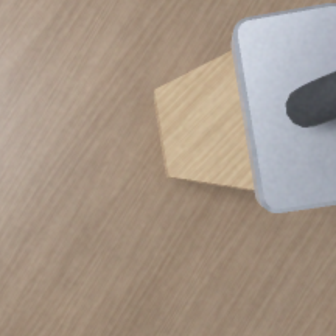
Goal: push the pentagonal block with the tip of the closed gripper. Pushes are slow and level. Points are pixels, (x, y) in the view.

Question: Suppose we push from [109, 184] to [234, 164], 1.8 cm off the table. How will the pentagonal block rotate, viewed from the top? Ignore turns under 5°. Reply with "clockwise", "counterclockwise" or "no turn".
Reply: counterclockwise
